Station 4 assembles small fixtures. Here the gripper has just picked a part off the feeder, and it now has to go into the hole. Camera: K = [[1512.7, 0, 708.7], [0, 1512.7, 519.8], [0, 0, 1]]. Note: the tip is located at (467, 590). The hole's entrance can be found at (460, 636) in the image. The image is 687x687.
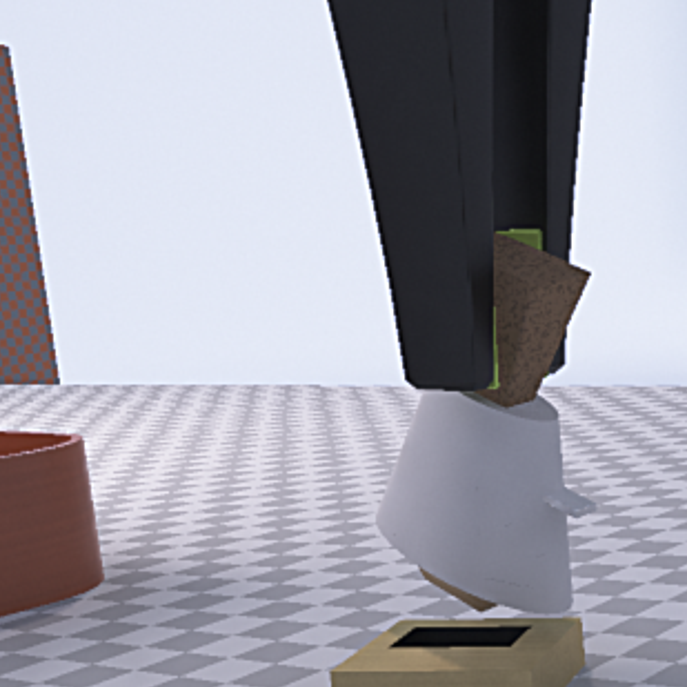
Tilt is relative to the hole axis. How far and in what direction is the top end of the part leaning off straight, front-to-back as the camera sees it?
17.0° toward the camera

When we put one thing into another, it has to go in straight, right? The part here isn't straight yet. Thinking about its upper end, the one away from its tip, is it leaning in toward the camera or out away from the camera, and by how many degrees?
In toward the camera, 17.0 degrees.

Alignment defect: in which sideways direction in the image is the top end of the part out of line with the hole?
Right

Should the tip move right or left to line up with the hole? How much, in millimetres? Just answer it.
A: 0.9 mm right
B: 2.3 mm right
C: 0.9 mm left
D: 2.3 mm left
D

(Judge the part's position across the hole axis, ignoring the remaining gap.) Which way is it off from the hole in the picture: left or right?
Right

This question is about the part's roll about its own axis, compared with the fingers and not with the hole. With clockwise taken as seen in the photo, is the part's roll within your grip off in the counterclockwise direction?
No

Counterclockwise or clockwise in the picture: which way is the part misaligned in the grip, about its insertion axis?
clockwise

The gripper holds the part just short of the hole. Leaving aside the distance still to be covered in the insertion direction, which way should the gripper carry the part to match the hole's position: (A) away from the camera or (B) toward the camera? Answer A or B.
B

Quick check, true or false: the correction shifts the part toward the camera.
True

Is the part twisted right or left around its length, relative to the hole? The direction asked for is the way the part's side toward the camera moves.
left

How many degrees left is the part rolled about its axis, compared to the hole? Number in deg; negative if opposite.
+25.7
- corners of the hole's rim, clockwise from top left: (386, 648), (414, 627), (532, 625), (510, 646)
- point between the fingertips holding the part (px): (488, 381)
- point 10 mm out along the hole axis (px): (455, 588)
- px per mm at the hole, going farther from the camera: 1.3
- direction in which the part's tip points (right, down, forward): [-0.19, 0.88, 0.43]
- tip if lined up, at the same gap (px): (458, 611)
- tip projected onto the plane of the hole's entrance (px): (469, 614)
